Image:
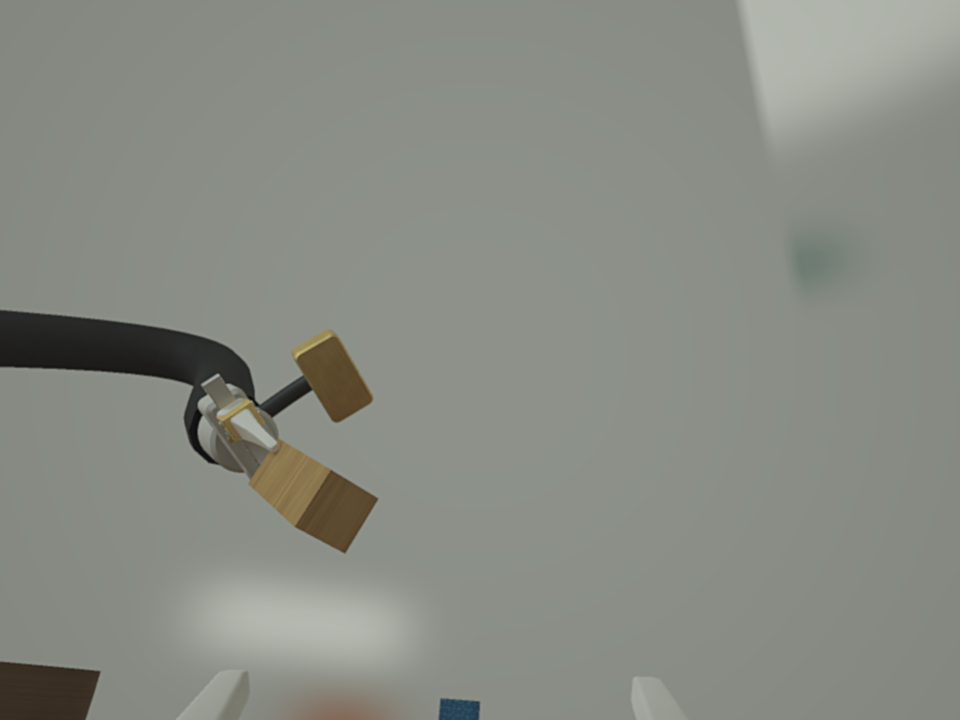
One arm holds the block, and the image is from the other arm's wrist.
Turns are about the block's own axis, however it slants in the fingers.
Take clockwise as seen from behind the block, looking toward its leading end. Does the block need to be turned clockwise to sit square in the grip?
No
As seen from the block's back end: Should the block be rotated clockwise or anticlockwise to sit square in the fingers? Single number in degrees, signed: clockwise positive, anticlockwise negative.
-22
